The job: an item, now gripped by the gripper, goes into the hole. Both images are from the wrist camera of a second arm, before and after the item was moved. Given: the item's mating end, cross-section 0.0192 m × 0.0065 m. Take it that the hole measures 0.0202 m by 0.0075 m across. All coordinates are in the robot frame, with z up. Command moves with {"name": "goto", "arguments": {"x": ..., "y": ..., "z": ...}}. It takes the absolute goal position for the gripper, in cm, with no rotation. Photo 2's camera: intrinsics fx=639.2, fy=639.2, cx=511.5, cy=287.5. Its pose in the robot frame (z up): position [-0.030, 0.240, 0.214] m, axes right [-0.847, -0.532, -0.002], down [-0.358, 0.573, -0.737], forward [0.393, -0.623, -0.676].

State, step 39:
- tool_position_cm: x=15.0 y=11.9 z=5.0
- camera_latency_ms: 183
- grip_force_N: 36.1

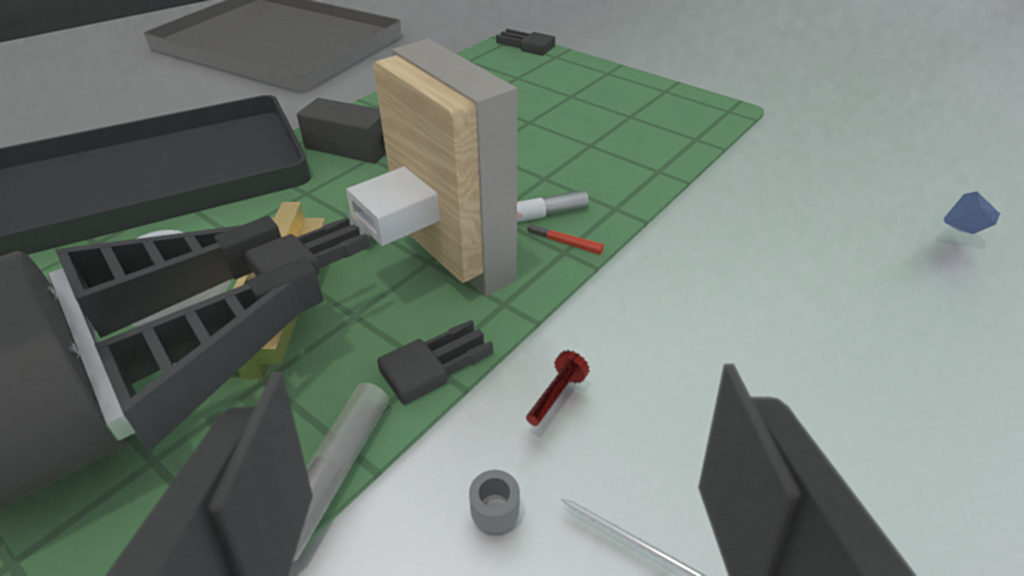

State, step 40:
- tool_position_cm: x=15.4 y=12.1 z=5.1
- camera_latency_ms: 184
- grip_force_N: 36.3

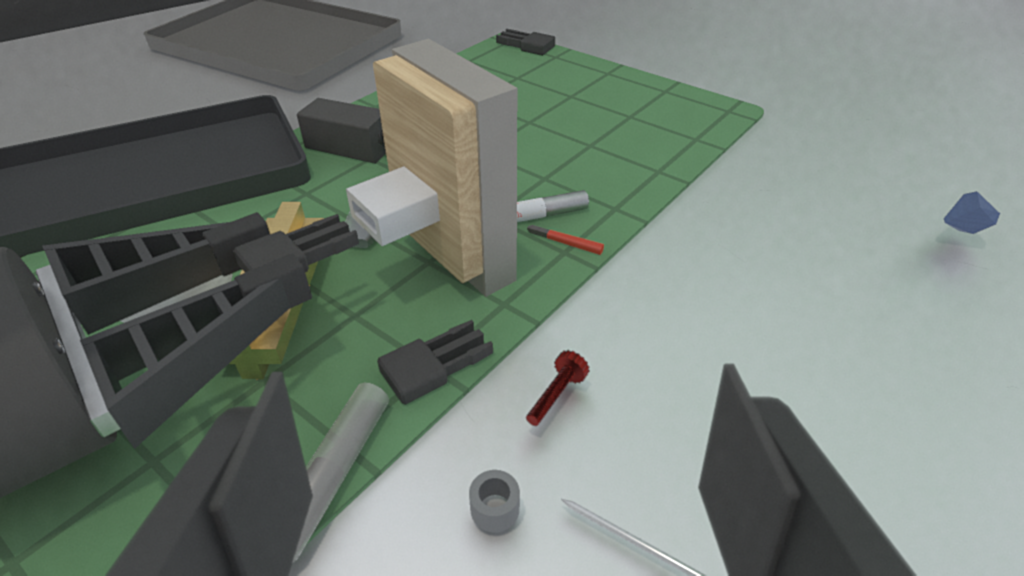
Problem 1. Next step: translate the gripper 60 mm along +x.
{"name": "goto", "arguments": {"x": 21.4, "y": 12.1, "z": 5.1}}
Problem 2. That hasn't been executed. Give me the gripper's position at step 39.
x=15.0 y=11.9 z=5.0
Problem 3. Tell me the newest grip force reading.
36.3 N
